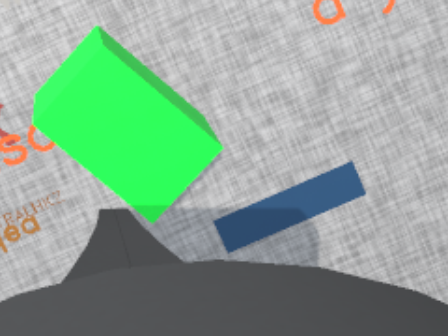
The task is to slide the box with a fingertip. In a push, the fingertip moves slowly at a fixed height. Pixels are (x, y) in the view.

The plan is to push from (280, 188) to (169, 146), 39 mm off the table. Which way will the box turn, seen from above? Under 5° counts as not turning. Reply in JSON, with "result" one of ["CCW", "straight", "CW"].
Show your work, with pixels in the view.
In the view, it goes mostly left.
The center of mass is at (123, 119). Projected to the push's height, it's at (126, 130).
The push's line passes through the center of mass.
Pushing left, through the center of mass, slides it with almost no turn.
Answer: {"result": "straight"}
